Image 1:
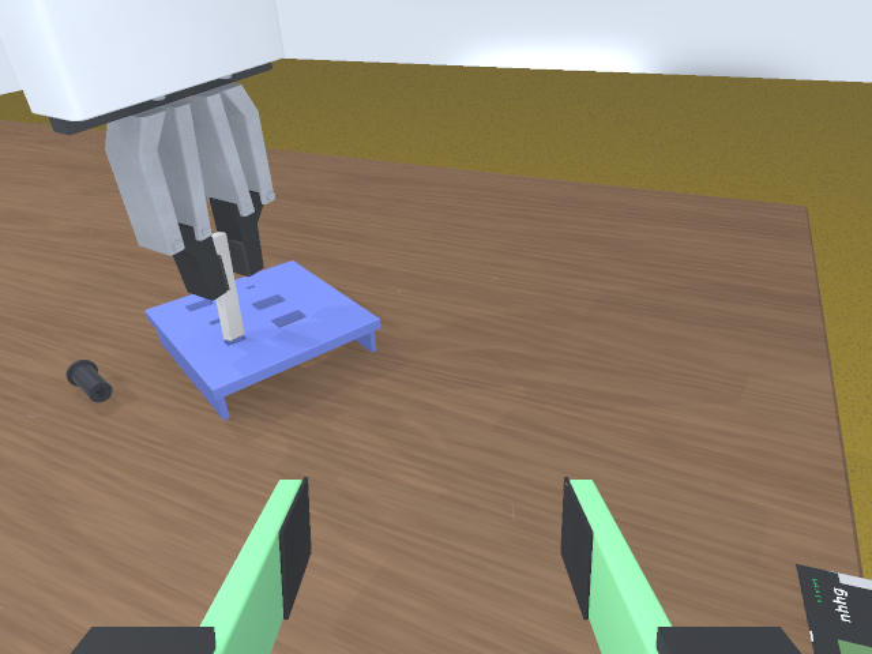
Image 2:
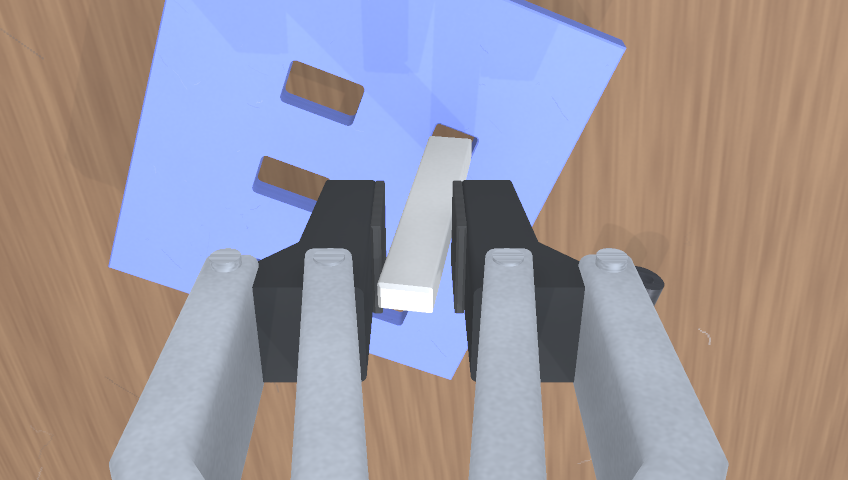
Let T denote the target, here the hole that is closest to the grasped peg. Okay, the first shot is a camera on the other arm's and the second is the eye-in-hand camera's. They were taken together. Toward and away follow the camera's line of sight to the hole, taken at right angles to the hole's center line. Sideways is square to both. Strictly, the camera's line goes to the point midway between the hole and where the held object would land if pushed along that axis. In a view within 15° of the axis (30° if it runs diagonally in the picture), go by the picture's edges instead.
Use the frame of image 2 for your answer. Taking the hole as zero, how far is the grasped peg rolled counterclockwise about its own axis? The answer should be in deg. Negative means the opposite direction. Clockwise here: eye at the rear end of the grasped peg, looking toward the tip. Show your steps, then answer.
Across its tip, its midline runs from (432, 145) to (469, 148)
Matched to the hole, that would run from (433, 139) to (467, 154)
So it's rolled about 21° counterclockwise
So: 21

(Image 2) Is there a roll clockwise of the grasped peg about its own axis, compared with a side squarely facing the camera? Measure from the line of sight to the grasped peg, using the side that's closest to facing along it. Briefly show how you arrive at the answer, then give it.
Across its tip, its midline runs from (432, 145) to (469, 148)
Square to the camera, that would run from (432, 141) to (468, 152)
So it's rolled about 14° counterclockwise
So: No

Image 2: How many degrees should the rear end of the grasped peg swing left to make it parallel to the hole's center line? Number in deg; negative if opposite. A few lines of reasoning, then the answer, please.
Tip at (450, 147)
50 mm back along its center line: (407, 289)
If it were straight, that would be at (445, 270)
The difference has a component of 37.8 px left
At about 5.98 px/mm, that's 37.8 / 5.98 = 6.3 mm
Its rear end leans asin(6.3 / 50) = 7° that way, so its tip points right
So: -7

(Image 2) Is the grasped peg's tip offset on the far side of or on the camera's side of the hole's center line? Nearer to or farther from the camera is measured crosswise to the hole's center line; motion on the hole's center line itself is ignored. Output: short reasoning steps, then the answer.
Image 2: tip at (450, 147), hole at (452, 142)
Image 1: tip at (234, 337), hole at (235, 339)
Let g be the gap along the axis, d the offset away from image 2's camera, and s the offset to the right in image 2
s ≈ -0.5 mm
In image 2 it looks 1.0 mm out along the axis: 0.4 g + 0.92 d = 1.0
In image 1 it looks 1.2 mm out along the axis: 0.86 g + 0.41 d - 0.31 s = 1.2
Solving: g = 0.9 mm, d = 0.7 mm
So: Far side

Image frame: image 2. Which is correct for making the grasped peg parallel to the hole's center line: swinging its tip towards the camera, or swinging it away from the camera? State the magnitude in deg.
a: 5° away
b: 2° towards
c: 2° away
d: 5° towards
a

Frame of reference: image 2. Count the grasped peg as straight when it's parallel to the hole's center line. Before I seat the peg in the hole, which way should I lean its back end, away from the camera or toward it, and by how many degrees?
Toward the camera, by 5 degrees.
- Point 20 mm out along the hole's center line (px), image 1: (226, 305)
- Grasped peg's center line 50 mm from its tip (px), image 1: (215, 240)
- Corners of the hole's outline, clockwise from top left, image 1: (223, 340), (241, 333), (246, 338), (228, 345)
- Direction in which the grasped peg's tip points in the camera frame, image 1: [0.05, 0.92, 0.39]
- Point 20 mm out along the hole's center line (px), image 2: (451, 183)
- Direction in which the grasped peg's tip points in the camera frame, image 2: [0.18, -0.58, 0.80]
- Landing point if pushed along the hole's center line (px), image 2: (450, 145)
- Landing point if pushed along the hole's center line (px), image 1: (234, 338)

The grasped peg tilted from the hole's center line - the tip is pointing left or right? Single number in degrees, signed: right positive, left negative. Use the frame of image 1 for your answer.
-3

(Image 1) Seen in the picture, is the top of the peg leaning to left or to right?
right
